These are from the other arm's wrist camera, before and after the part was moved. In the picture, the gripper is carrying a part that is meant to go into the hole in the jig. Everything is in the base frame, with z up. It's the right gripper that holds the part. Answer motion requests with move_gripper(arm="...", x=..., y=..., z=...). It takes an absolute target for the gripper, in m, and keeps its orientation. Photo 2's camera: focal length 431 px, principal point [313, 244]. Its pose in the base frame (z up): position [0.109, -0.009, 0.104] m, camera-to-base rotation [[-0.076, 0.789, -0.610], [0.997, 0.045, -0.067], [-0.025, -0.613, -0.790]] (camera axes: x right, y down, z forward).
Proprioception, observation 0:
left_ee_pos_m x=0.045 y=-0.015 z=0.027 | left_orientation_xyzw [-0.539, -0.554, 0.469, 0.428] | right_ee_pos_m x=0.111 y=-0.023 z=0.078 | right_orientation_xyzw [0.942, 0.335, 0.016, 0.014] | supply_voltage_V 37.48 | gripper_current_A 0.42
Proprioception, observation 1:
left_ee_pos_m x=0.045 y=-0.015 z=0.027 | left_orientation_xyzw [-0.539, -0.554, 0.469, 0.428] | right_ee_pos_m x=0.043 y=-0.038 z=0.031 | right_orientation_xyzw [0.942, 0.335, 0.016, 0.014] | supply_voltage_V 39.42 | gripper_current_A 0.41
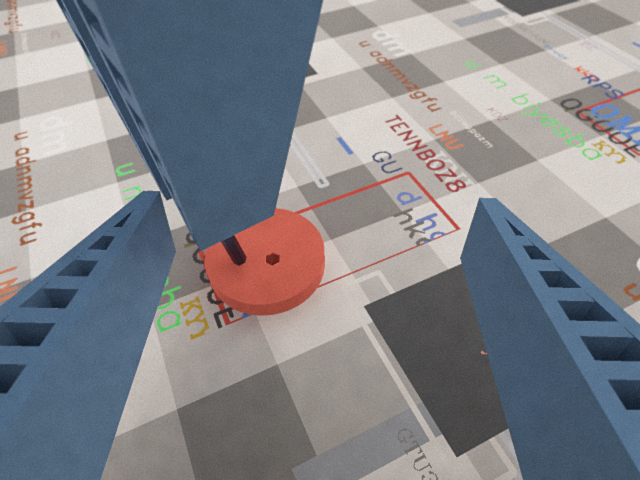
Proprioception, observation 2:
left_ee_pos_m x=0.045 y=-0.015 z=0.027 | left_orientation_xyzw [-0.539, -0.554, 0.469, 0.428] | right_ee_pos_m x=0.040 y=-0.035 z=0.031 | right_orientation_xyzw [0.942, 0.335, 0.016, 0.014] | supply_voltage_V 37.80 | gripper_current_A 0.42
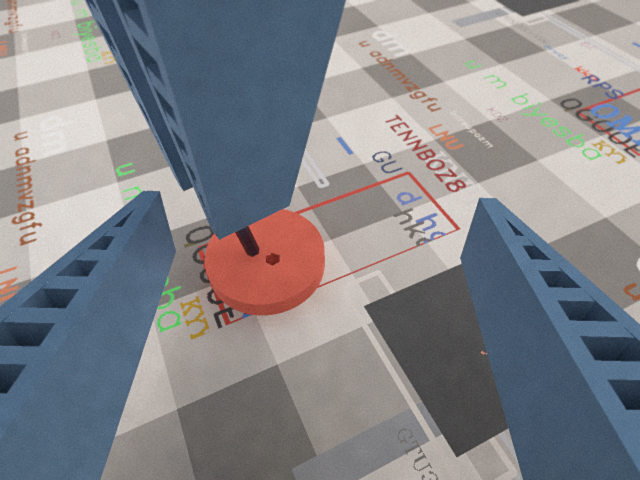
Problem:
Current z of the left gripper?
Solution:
0.027 m
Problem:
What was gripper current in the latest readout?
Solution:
0.42 A
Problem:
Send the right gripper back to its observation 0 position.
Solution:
move_gripper(arm="right", x=0.111, y=-0.023, z=0.078)
